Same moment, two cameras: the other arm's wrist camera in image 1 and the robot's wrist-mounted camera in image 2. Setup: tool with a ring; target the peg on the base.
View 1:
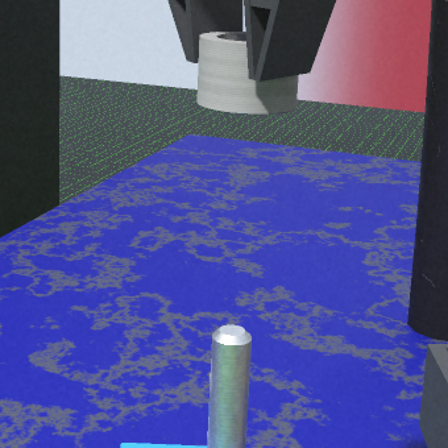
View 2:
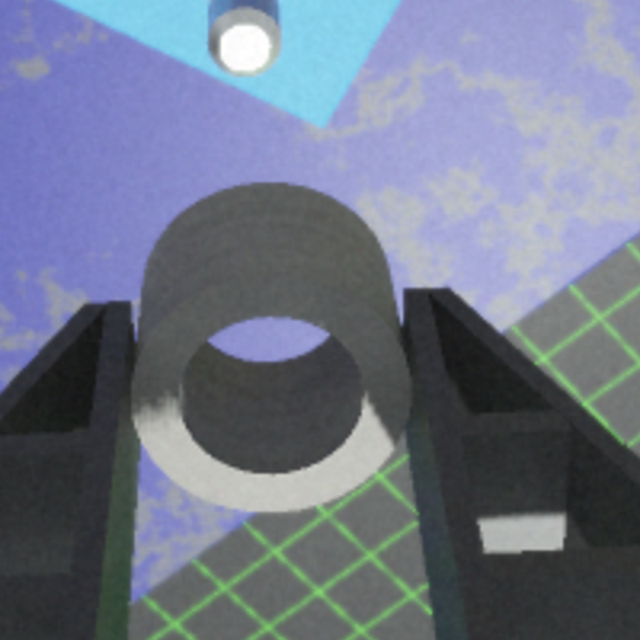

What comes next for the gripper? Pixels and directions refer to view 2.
It's lined up and straight, so slide it straight on.
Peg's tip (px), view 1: (232, 330)
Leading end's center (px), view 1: (246, 105)
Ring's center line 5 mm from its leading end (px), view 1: (247, 81)
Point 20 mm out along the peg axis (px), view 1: (236, 244)
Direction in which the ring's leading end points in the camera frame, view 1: [-0.03, 0.97, 0.22]
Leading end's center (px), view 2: (267, 291)
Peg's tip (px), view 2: (244, 48)
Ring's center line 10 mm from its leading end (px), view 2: (270, 364)
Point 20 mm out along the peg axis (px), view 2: (246, 124)
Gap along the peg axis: 51 mm
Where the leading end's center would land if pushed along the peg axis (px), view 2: (257, 49)
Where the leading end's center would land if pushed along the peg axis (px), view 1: (234, 333)
